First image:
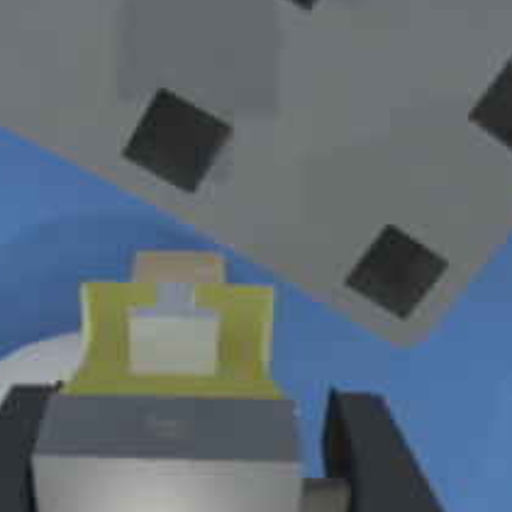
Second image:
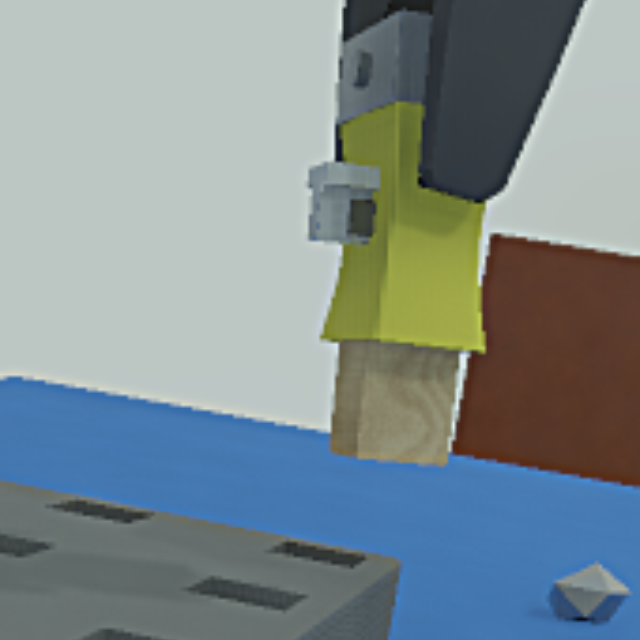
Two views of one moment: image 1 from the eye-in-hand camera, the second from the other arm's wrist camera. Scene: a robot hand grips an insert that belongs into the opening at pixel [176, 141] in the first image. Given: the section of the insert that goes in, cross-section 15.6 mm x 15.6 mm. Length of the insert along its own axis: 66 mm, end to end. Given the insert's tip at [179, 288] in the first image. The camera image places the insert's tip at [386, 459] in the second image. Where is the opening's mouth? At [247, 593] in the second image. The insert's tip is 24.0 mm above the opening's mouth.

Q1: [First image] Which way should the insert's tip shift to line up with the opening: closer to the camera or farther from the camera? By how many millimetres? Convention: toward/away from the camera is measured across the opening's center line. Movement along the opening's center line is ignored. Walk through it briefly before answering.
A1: The first image: tip at [179, 288], opening at [176, 141]
The second image: tip at [386, 459], opening at [247, 593]
Let g be the gap along the axis, d the offset away from the first image's camera, and s the offset to the right in the first image
s ≈ 8.6 mm
In the first image it looks 24.9 mm out along the axis: 0.3 g + 0.95 d - 0.08 s = 24.9
In the second image it looks 25.2 mm out along the axis: 0.98 g + 0.18 s = 25.2
Solving: g = 24.1 mm, d = 19.3 mm
Final answer: Closer, 19.3 mm
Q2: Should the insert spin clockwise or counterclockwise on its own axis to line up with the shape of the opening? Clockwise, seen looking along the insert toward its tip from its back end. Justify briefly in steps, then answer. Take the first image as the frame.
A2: Across its tip, its midline runs from [139, 288] to [219, 290]
Matched to the opening, that would run from [143, 270] to [213, 307]
So it's rolled about 28° counterclockwise
Final answer: Clockwise
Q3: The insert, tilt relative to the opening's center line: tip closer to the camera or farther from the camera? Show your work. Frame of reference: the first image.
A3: If it were straight, the insert would be seen about 28° from end-on
It's seen about 25° from end-on
Its back end leans 28 - 25 = 3° closer to the camera, so its tip points farther from the camera
Final answer: Farther
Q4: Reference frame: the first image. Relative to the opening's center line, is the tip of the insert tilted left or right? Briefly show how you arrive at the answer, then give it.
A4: Tip at [179, 288]
50 mm back along its center line: [171, 449]
If it were straight, that would be at [139, 460]
The difference has a component of 27.1 px right
At about 7.61 px/mm, that's 27.1 / 7.61 = 3.6 mm
Its back end leans asin(3.6 / 50) = 4° that way, so its tip points left
Final answer: Left
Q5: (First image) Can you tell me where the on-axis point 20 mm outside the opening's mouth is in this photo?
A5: [164, 173]
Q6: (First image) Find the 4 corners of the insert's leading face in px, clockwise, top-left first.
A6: [138, 250], [221, 252], [217, 325], [139, 323]
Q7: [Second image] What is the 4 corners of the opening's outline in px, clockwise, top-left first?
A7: [182, 590], [211, 576], [308, 596], [284, 611]
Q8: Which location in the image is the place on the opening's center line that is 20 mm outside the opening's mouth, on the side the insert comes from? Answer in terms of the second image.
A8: [265, 471]
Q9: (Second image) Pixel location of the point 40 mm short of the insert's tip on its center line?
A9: [413, 207]
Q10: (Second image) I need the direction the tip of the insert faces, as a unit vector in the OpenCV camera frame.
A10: [-0.10, 0.97, 0.20]
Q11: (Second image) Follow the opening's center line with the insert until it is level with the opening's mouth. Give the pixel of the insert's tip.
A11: [362, 601]
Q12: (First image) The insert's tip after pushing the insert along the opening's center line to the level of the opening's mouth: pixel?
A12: [191, 237]
